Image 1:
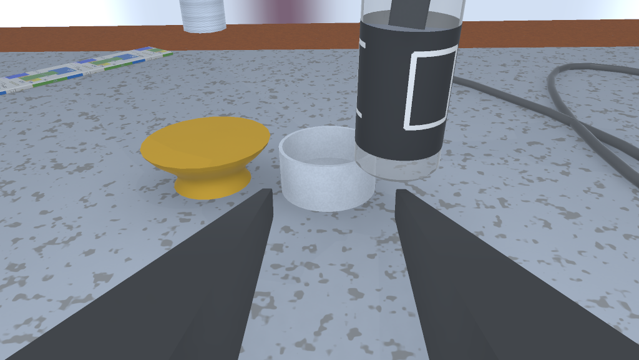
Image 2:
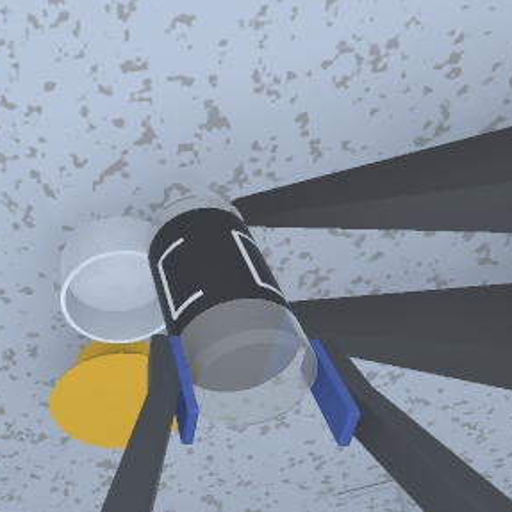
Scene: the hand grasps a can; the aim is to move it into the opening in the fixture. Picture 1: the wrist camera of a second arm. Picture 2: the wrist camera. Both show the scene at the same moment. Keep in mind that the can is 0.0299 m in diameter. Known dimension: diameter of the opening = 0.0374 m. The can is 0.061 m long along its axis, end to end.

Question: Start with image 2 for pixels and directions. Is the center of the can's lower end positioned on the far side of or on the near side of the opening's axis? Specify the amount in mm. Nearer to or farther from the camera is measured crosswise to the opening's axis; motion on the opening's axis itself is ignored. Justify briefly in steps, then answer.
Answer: Image 2: leading end at (193, 235), opening at (121, 299)
Image 1: leading end at (395, 162), opening at (327, 144)
Let g be the gap along the axis, d the offset away from image 2's camera, and s the offset to the right in image 2
s ≈ 25.9 mm
In image 2 it looks -16.9 mm out along the axis: 0.65 g + 0.75 d - 0.07 s = -16.9
In image 1 it looks -7.0 mm out along the axis: 0.91 g - 0.02 d - 0.41 s = -7.0
Solving: g = 3.5 mm, d = -23.1 mm
So: Near side, 23.1 mm
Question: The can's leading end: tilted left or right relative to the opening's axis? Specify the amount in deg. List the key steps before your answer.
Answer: Leading end at (193, 235)
50 mm back along its center line: (238, 350)
If it were straight, that would be at (228, 355)
The difference has a component of 10.6 px right
At about 4.34 px/mm, that's 10.6 / 4.34 = 2.4 mm
Its back end leans asin(2.4 / 50) = 3° that way, so its leading end points left
So: Left, 3°
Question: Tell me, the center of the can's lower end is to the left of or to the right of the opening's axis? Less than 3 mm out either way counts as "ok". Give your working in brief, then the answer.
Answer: Leading end at (193, 235), opening at (121, 299)
Gap along the axis ≈ 3.7 mm
Pushed straight in, it lands at (191, 228)
Its miss has a component of 82.1 px right
Scale that way ≈ 3.17 px/mm
Offset = 82.1 / 3.17 = 25.9 mm
So: Right
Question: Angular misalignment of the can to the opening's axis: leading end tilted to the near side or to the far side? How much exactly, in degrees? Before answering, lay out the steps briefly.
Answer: If it were straight, the can would be seen about 36° from end-on
It's seen about 36° from end-on
Its back end leans 36 - 36 = 0°
So: 0°
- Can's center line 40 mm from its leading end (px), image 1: (407, 50)
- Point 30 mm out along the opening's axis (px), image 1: (326, 72)
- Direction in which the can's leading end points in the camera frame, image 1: [0.00, 0.85, 0.53]
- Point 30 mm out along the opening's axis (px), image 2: (128, 366)
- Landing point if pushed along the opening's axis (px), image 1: (395, 171)
